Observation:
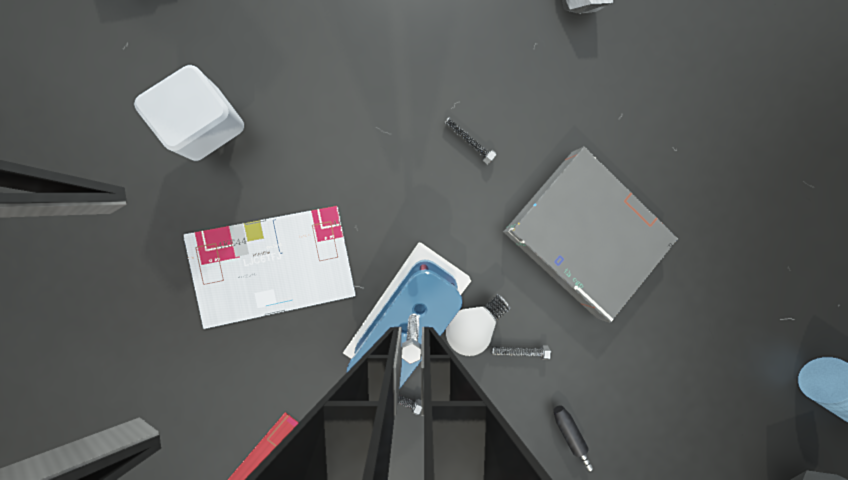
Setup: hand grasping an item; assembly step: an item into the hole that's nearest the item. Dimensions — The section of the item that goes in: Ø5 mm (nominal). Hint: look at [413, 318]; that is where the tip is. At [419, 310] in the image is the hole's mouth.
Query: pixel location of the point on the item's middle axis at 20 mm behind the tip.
[412, 336]

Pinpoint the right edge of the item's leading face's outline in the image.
[418, 318]

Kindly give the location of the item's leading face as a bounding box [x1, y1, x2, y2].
[408, 313, 418, 323]

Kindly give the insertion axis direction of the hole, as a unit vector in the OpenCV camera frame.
[0.00, -0.18, 0.98]

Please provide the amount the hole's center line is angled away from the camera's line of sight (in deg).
21

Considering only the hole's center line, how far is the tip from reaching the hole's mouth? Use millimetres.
12 mm

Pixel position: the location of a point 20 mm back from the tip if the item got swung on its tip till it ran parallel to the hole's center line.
[412, 336]

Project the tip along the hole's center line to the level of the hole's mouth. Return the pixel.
[414, 309]

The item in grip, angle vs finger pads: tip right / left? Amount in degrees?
0 degrees

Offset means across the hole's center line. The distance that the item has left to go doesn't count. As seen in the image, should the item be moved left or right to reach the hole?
Right

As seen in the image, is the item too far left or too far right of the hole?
Too far left
